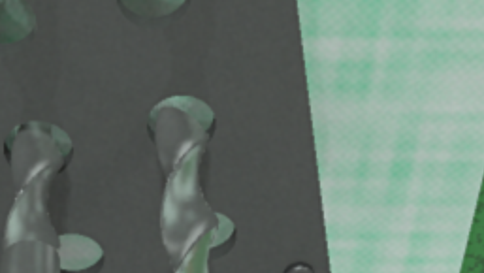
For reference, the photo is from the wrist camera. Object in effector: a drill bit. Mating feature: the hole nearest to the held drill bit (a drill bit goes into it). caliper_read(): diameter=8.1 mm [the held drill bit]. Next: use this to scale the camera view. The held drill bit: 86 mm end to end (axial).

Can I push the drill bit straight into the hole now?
Yes. It's lined up and straight, so slide it straight in.
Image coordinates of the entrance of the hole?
(181, 125)
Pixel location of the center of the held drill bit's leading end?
(181, 121)
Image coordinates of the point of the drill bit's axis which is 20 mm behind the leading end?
(188, 201)
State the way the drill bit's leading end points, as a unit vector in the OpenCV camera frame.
[-0.07, -0.65, 0.76]
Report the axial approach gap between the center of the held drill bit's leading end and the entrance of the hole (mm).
0.2
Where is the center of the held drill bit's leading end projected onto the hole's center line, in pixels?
(181, 126)
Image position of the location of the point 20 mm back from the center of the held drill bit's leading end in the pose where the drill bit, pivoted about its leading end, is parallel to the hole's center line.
(188, 201)
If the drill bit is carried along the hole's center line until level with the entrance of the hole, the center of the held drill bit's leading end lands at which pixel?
(181, 121)
